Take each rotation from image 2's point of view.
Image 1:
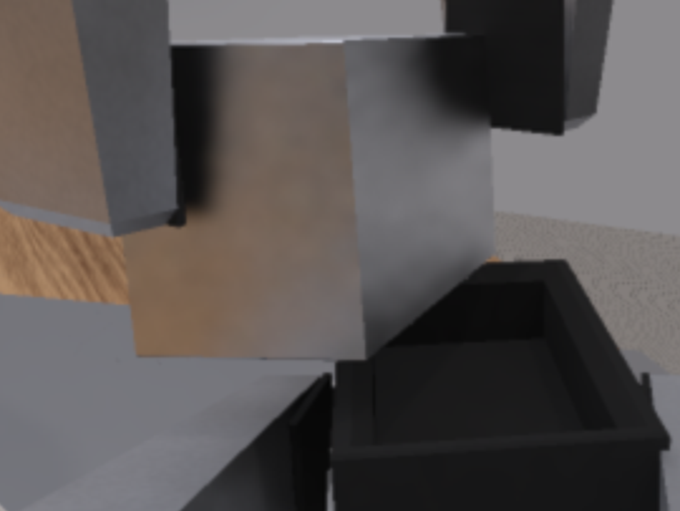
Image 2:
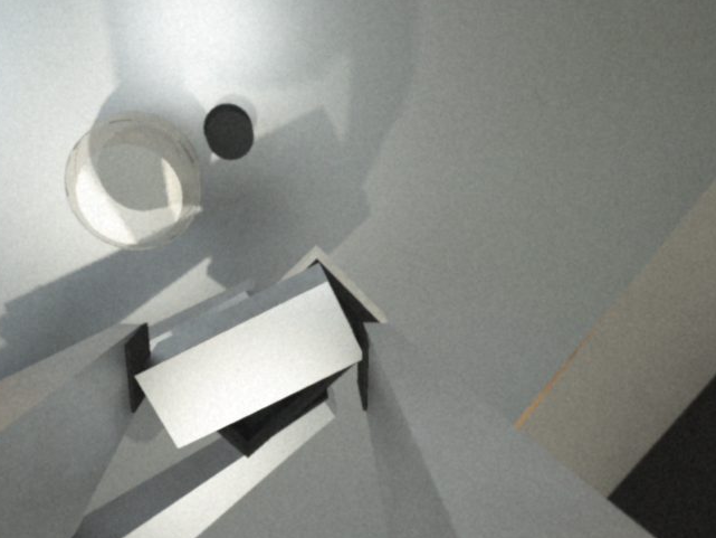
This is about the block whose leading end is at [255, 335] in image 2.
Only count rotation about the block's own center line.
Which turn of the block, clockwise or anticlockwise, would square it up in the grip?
Clockwise
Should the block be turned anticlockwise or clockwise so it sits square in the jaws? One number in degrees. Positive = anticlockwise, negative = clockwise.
-25.7
